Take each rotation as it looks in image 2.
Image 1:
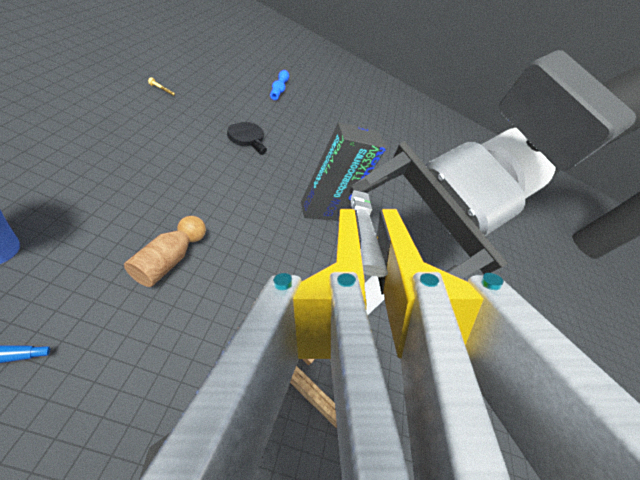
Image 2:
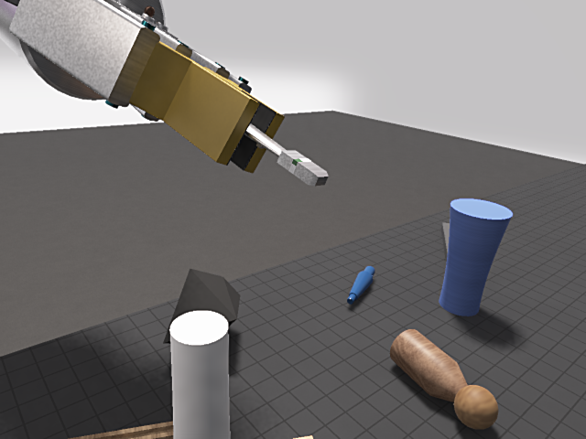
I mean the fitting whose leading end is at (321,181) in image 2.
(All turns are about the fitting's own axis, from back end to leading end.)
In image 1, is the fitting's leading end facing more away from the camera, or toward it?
Away

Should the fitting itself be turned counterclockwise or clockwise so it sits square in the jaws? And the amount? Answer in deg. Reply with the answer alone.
15° clockwise

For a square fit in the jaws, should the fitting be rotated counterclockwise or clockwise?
Clockwise
